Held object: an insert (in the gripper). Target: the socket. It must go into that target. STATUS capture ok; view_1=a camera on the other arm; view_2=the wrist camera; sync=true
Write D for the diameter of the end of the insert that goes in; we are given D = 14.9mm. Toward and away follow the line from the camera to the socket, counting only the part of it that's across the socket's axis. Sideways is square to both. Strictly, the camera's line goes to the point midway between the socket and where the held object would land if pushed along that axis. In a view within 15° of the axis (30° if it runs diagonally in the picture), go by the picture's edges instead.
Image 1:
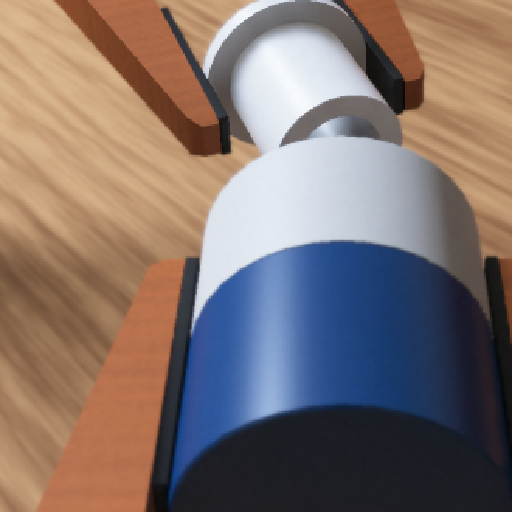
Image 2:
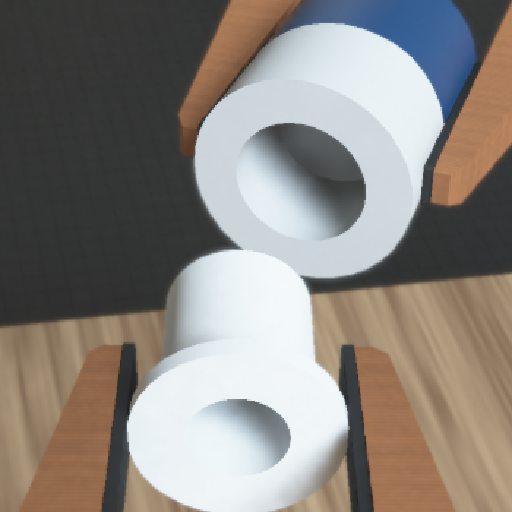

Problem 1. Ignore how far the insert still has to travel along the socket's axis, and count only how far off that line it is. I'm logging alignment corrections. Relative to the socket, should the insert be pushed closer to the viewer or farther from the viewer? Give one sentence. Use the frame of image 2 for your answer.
It should be pushed closer to the viewer.
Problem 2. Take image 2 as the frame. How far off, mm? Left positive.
-1.5 mm
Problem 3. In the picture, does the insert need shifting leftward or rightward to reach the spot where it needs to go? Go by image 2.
It needs shifting leftward.
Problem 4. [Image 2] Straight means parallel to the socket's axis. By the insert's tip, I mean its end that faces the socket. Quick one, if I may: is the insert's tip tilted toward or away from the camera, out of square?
Away
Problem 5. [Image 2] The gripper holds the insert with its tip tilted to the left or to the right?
The tip is tilted to the left.
